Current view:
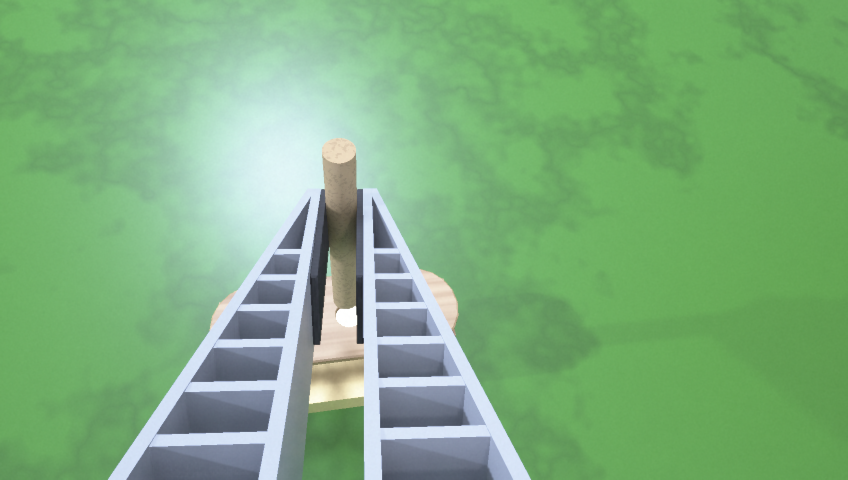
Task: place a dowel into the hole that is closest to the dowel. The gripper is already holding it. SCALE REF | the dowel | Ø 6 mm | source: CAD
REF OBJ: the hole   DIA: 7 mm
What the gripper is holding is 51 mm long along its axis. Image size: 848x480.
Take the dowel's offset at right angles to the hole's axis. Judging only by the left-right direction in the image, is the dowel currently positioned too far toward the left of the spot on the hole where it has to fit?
Yes
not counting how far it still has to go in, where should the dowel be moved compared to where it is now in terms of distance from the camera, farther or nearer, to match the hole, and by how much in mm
farther, 2.8 mm
